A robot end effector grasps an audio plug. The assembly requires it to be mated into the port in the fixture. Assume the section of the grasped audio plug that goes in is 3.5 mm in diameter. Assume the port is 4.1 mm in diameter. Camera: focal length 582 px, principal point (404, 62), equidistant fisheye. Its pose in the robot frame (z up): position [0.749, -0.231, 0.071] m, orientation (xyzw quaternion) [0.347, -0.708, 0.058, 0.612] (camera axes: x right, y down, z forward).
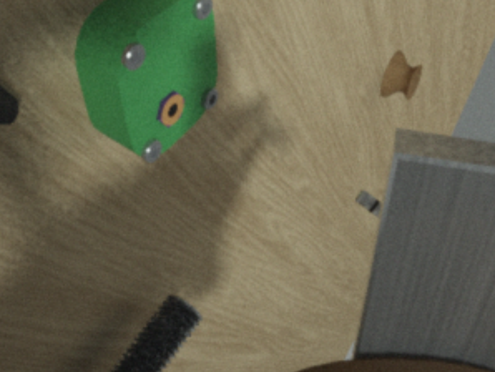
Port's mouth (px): (172, 110)
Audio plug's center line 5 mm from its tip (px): (375, 206)
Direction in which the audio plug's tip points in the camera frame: [-0.80, -0.60, 0.05]
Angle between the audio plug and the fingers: 74 degrees
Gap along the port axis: 53 mm
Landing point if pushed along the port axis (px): (186, 112)

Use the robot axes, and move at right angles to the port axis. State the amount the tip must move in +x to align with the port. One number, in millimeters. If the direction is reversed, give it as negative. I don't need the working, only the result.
6

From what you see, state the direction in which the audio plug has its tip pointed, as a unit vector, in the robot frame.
[0.30, -0.14, -0.94]

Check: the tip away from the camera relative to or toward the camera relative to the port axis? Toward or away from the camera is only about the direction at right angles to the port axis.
Away

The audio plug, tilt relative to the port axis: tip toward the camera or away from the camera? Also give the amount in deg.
Hard to tell from this view: somewhere between 19 degrees toward and 12 degrees away. I'd look again from closer, or from another side.

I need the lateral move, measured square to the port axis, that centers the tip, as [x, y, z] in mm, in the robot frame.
[5.9, 3.0, 0.0]

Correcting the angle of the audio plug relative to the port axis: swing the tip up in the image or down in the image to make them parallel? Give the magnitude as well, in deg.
13 degrees down

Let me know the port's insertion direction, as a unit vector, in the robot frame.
[0.00, 0.00, -1.00]

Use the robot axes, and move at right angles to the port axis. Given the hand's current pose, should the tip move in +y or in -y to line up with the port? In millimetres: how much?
3 mm +y
